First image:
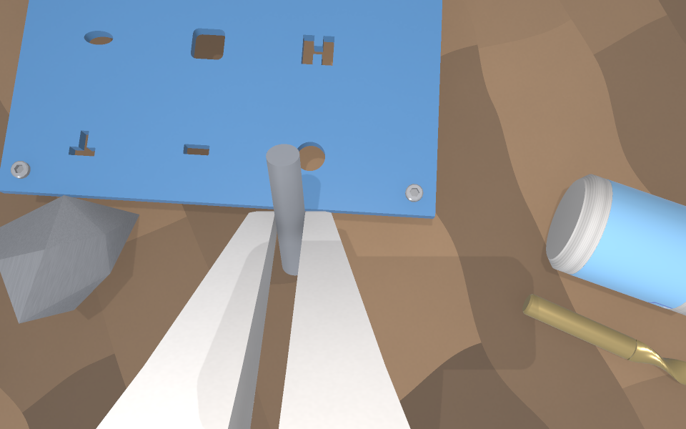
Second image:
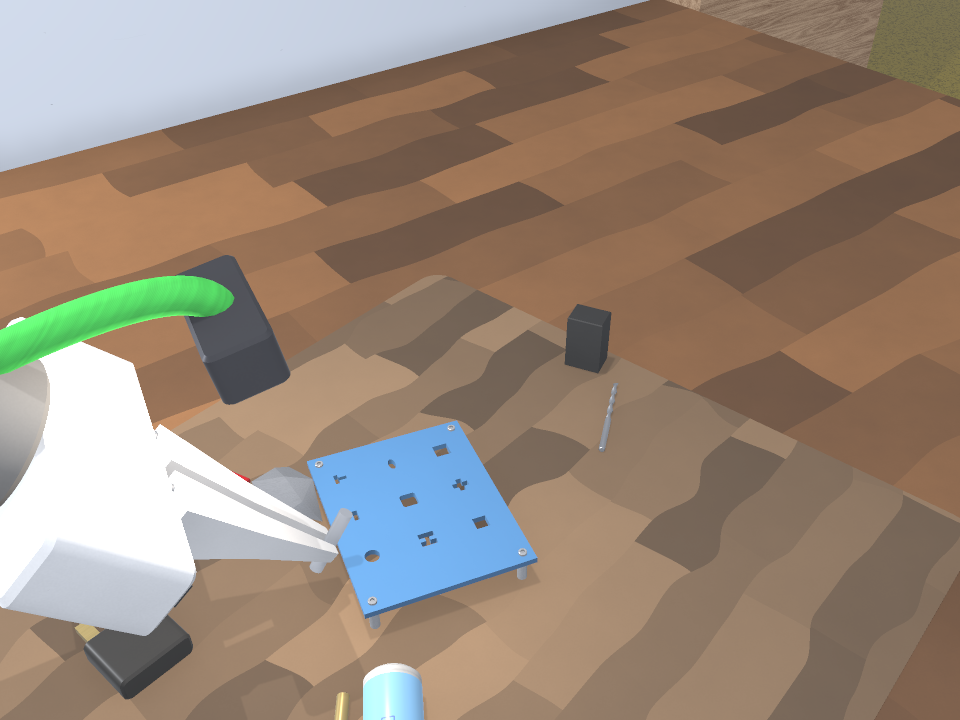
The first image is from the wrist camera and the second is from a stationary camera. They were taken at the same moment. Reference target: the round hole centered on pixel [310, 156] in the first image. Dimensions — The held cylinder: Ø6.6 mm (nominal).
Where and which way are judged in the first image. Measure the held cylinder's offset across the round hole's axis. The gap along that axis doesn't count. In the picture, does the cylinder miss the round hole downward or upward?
It misses downward in the picture.
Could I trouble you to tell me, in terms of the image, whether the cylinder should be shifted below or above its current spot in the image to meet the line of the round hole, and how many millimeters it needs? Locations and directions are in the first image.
Above, 27.6 mm
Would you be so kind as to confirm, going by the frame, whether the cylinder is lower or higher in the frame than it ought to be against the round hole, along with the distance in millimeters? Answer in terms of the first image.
Lower, 27.6 mm
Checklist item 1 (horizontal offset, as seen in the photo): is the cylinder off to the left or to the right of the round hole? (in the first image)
Left
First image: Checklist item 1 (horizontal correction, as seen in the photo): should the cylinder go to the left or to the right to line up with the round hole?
Right
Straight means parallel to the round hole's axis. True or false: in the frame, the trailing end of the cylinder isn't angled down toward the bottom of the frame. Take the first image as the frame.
True
